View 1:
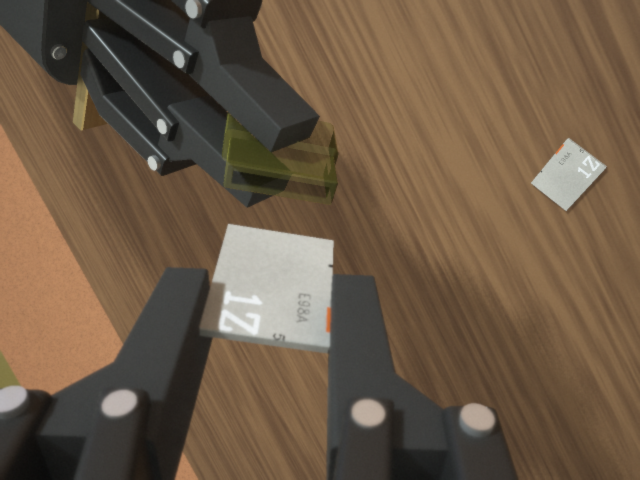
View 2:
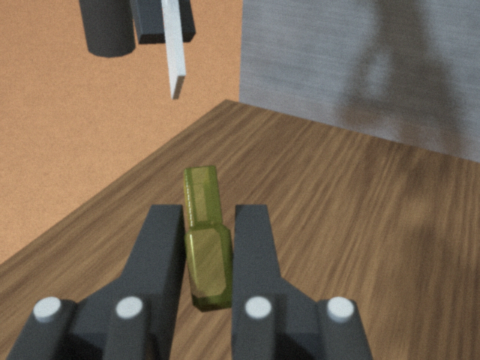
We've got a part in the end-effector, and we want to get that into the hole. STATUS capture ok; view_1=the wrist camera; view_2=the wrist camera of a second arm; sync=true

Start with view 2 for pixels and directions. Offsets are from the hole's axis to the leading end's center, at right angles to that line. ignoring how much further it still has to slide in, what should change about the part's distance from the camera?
make it farther
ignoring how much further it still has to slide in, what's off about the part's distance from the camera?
it's too close
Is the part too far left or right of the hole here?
left
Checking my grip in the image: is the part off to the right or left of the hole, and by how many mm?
Left, 2.5 mm
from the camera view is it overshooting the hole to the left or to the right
to the left
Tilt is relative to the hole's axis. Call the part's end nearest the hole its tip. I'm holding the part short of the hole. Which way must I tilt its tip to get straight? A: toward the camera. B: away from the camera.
A
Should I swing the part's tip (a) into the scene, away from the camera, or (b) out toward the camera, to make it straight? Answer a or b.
b
